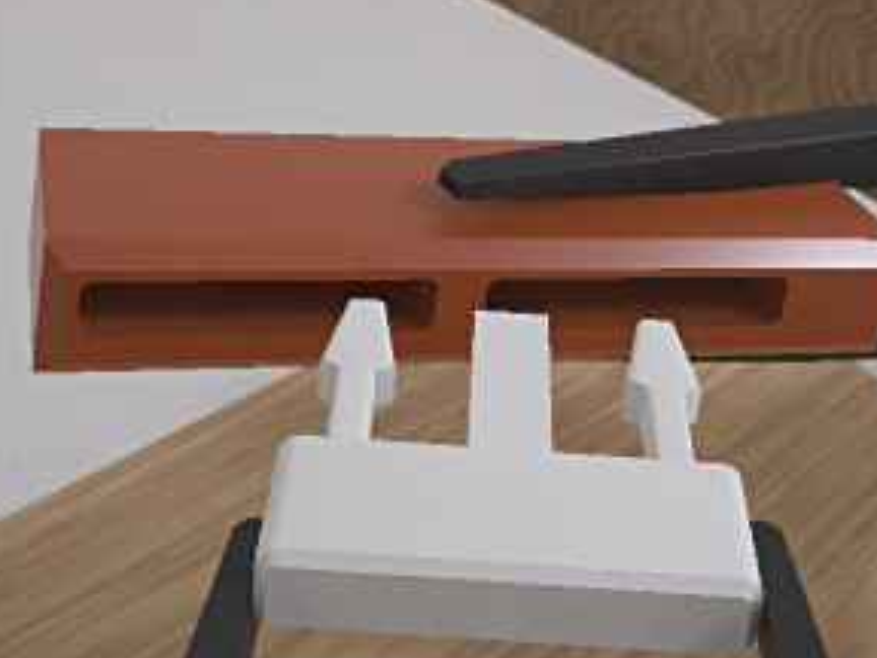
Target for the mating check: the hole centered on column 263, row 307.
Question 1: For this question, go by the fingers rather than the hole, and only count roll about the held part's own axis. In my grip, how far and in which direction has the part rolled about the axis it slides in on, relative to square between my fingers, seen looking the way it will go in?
4° clockwise
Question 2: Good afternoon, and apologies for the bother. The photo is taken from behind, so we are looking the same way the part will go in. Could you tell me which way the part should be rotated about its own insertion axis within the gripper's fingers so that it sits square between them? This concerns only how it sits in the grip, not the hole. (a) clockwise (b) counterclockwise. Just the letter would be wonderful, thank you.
b
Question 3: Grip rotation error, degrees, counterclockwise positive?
-4°
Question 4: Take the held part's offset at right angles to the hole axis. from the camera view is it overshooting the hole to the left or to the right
to the right
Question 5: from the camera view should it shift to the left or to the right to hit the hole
to the left
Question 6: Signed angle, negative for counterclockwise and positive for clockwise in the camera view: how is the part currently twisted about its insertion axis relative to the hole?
-5°
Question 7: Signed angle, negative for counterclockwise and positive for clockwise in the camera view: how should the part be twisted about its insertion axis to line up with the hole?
5°
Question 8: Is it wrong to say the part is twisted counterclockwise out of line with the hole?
No
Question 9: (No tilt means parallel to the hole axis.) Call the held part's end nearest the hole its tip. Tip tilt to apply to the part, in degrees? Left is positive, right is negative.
+18°
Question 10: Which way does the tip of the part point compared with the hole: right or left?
Right
